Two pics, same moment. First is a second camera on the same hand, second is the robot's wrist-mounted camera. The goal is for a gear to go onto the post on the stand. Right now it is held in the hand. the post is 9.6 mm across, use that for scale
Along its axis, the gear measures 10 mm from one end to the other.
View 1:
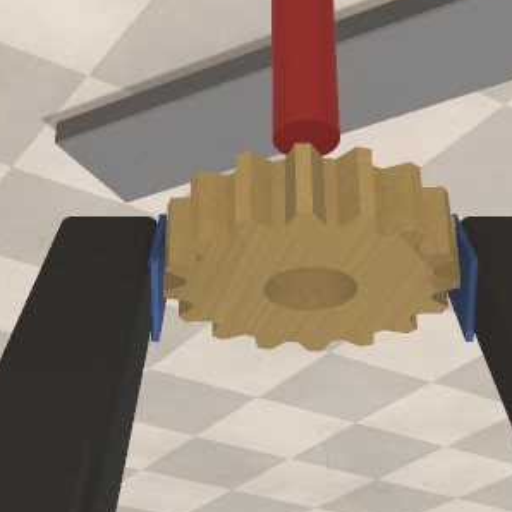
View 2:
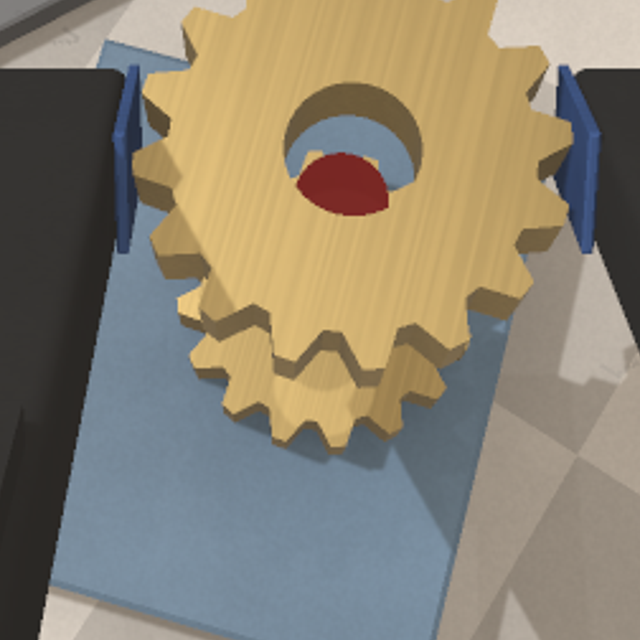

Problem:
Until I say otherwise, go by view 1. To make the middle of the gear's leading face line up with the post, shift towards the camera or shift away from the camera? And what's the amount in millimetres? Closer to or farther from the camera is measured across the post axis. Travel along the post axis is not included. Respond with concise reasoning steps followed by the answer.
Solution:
View 1: leading end at [308, 224], post at [306, 139]
View 2: leading end at [348, 178], post at [341, 198]
Let g be the gap along the axis, d the offset away from view 1's camera, and s the offset to the right in view 1
s ≈ 0.0 mm
In view 1 it looks 11.4 mm out along the axis: 0.81 g + 0.59 d = 11.4
In view 2 it looks 2.0 mm out along the axis: 0.24 g + 0.95 d - 0.21 s = 2.0
Solving: g = 15.4 mm, d = -1.8 mm
=> 1.8 mm away

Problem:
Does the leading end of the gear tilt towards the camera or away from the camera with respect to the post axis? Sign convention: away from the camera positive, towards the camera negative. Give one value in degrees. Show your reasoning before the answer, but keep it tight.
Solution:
If it were straight, the gear would be seen about 58° from end-on
It's seen about 59° from end-on
Its tail end leans 59 - 58 = 1° away from the camera, so its leading end points towards the camera
=> -1
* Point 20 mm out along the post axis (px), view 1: [309, 261]
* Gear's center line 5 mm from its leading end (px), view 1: [309, 257]
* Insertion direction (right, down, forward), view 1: [0.00, -0.84, 0.54]
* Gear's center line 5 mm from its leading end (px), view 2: [350, 163]
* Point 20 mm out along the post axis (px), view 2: [349, 145]
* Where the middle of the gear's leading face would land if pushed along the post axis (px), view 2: [342, 216]
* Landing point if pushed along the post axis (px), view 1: [306, 132]

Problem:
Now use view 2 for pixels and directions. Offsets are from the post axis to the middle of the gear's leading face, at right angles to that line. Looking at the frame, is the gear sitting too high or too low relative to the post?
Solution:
Too low

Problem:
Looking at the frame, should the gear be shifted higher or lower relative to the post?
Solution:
Higher
